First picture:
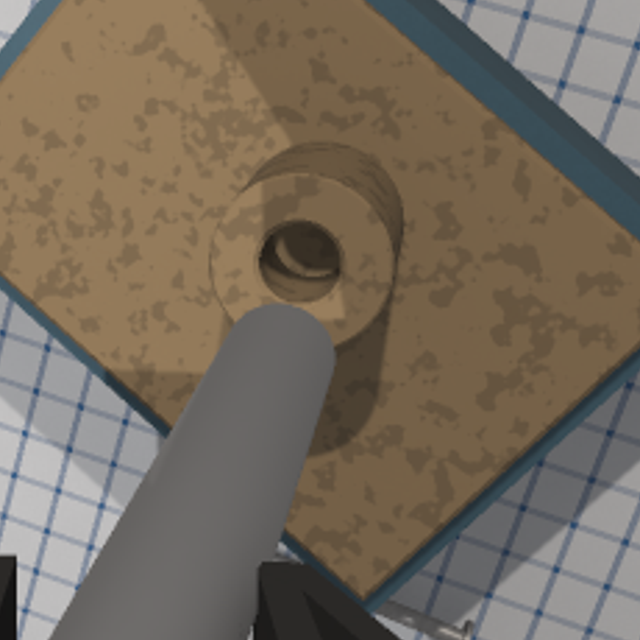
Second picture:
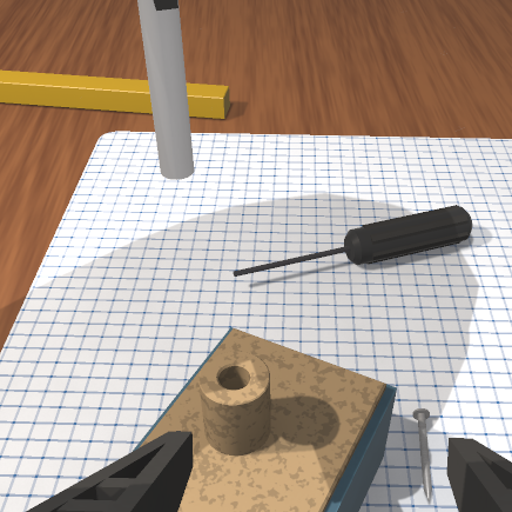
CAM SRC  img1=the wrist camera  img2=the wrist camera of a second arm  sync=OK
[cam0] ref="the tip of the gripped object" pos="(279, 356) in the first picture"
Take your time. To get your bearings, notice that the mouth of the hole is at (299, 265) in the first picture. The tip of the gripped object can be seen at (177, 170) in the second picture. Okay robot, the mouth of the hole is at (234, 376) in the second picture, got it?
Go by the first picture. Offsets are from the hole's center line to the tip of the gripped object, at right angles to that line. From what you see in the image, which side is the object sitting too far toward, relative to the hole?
The right
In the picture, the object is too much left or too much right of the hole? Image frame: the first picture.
Too much right
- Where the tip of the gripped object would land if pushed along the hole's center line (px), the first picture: (355, 186)
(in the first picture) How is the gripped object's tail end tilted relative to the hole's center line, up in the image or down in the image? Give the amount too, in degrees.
0°
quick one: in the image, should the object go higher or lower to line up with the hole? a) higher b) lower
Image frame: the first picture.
b
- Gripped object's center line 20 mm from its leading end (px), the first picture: (239, 445)
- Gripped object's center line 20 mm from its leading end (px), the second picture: (168, 95)
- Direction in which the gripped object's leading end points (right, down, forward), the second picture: [-0.01, 0.73, 0.69]
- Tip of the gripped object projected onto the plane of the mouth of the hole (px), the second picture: (199, 367)
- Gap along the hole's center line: 74 mm
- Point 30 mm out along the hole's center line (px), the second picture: (230, 308)
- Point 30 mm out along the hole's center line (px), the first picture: (267, 328)
